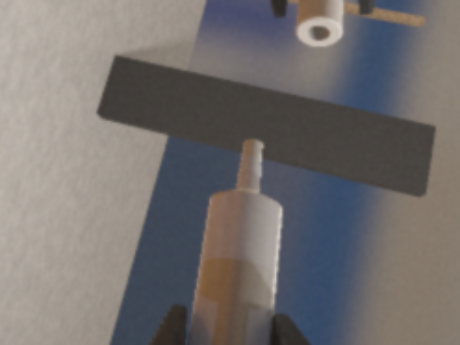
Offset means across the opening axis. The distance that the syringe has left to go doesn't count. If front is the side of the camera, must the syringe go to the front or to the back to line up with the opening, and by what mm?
To the front, 3.0 mm.

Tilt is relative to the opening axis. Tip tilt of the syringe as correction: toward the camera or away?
As correction, the tip should be tilted 3° away from the camera.

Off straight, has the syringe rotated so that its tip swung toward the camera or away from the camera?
Toward the camera

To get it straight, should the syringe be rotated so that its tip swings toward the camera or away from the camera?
Away from the camera

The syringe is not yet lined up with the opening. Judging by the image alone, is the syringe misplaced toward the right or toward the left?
Toward the left
